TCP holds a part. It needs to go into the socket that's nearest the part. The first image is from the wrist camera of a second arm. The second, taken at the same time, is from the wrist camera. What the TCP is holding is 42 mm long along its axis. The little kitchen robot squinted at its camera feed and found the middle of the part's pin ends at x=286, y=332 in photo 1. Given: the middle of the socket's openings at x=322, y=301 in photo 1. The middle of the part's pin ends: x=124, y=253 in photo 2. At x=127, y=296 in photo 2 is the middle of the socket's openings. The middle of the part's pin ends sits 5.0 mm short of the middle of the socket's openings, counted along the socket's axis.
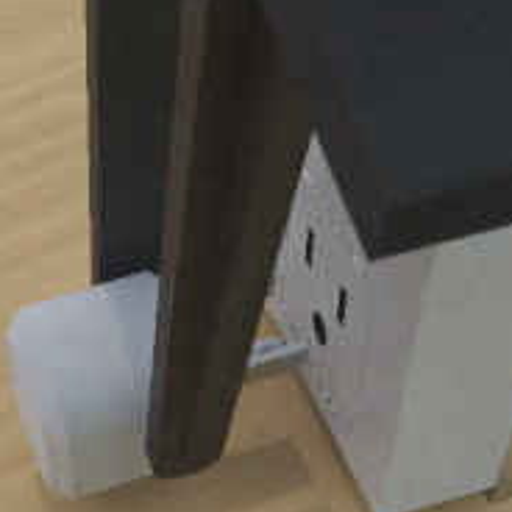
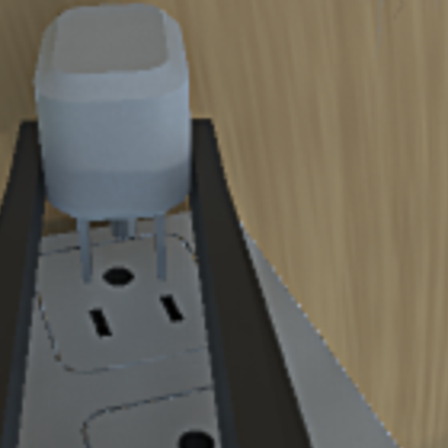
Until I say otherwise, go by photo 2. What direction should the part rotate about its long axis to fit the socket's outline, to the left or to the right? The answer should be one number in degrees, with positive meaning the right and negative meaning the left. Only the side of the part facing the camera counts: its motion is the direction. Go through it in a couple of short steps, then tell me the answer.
Across its leading end, its midline runs from x=84, y=254 to x=164, y=251
Matched to the socket, that would run from x=85, y=261 to x=162, y=244
So it's rolled about 16° to the left
So: 16

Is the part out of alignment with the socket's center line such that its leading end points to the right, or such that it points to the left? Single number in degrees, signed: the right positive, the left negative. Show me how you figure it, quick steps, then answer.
Leading end at x=124, y=253
30 mm back along its center line: x=114, y=105
If it were straight, that would be at x=124, y=105
The difference has a component of 9.4 px to the left
At about 6.25 px/mm, that's 9.4 / 6.25 = 1.5 mm
Its back end leans asin(1.5 / 30) = 3° that way, so its leading end points to the right
So: 3

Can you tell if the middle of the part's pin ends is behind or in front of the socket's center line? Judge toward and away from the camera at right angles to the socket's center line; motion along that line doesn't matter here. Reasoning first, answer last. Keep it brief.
Photo 2: leading end at x=124, y=253, socket at x=127, y=296
Photo 1: leading end at x=286, y=332, socket at x=322, y=301
Let g be the gap along the axis, d the offset away from photo 2's camera, and s the offset to the right in photo 2
s ≈ -0.6 mm
In photo 2 it looks 7.8 mm out along the axis: 0.75 g + 0.66 d = 7.8
In photo 1 it looks 6.4 mm out along the axis: 0.95 g + 0.29 d + 0.13 s = 6.4
Solving: g = 4.9 mm, d = 6.2 mm
So: Behind

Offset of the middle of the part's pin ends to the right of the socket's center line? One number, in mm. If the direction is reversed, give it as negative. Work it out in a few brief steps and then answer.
Leading end at x=124, y=253, socket at x=127, y=296
Gap along the axis ≈ 5.0 mm
Pushed straight in, it lands at x=124, y=274
Its miss has a component of 3.3 px to the left
Scale that way ≈ 5.62 px/mm
Offset = 3.3 / 5.62 = 0.6 mm
So: -0.6
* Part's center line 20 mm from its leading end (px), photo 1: x=166, y=370
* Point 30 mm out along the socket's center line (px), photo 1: x=133, y=351
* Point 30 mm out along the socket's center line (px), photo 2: x=127, y=152
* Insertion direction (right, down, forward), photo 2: [0.00, 0.92, 0.39]
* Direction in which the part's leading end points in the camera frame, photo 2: [0.05, 0.92, 0.39]
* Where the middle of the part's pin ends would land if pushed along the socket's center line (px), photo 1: x=316, y=324
